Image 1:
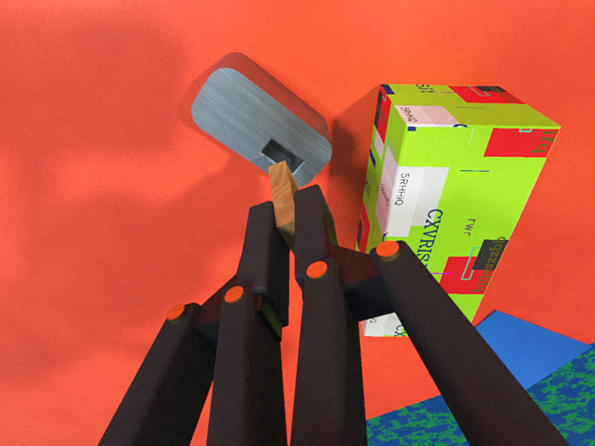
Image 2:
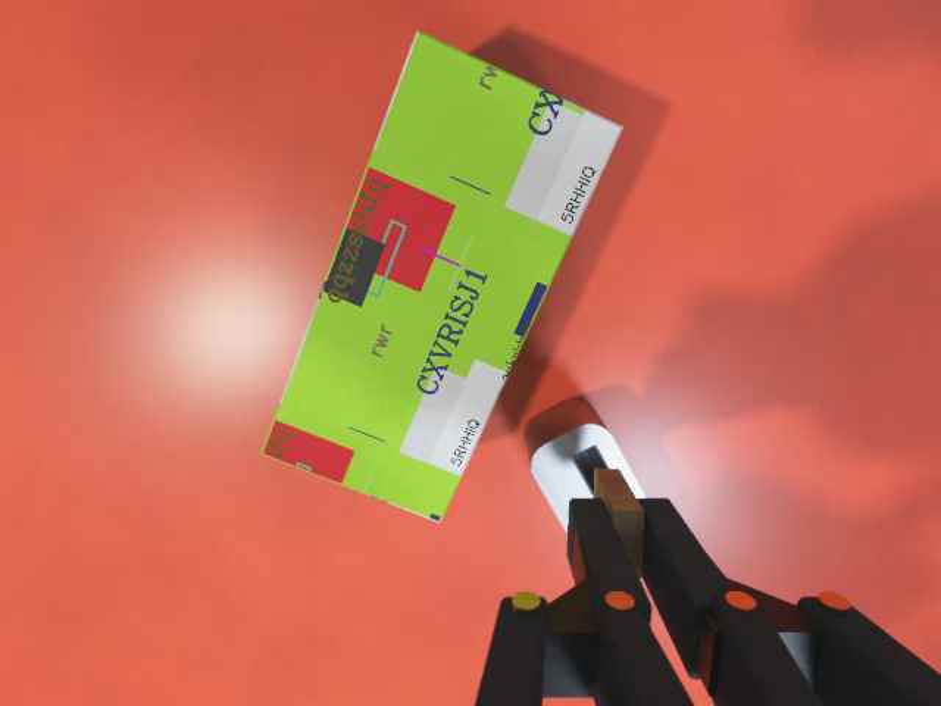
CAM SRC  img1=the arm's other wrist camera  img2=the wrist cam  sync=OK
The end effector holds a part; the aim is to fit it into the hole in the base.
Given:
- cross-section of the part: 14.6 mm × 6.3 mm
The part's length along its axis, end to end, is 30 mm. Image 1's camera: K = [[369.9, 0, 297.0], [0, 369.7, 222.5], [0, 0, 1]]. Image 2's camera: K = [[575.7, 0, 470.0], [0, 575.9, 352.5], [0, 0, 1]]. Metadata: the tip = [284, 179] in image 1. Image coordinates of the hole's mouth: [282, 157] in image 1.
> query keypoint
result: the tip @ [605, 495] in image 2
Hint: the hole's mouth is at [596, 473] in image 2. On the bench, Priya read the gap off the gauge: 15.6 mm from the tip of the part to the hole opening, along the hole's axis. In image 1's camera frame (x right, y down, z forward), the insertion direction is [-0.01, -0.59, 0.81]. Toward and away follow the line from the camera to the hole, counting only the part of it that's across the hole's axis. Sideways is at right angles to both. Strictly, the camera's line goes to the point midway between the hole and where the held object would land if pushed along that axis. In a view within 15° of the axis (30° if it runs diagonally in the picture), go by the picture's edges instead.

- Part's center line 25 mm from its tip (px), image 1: [294, 227]
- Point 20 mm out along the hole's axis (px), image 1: [280, 183]
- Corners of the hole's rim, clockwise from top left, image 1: [271, 139], [303, 162], [292, 174], [261, 152]
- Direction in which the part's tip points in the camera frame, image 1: [-0.14, -0.67, 0.73]
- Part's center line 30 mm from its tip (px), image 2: [627, 543]
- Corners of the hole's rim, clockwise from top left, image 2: [573, 457], [594, 446], [618, 488], [597, 499]
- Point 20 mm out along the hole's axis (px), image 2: [612, 508]
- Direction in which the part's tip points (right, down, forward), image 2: [0.08, -0.09, 0.99]
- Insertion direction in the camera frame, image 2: [0.00, -0.24, 0.97]
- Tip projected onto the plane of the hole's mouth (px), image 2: [593, 469]
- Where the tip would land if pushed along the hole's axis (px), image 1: [285, 159]
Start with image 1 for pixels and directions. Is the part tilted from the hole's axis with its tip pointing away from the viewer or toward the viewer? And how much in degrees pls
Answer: Toward, 6°
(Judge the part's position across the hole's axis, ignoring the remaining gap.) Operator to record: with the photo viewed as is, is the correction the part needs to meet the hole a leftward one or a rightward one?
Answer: Leftward
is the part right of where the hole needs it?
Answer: yes
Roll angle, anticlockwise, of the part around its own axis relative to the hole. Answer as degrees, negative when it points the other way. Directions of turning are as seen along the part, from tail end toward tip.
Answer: -30
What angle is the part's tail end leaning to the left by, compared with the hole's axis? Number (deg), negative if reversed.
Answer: -8
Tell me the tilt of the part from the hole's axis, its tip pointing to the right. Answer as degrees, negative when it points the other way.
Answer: -8
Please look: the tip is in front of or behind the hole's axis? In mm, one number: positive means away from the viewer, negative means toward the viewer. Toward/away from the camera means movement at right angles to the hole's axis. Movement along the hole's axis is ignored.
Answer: 0.8
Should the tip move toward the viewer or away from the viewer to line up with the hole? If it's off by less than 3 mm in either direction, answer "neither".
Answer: neither
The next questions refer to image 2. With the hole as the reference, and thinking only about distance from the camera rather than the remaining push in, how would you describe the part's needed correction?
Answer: Further from the camera
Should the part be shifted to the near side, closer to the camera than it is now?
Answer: No
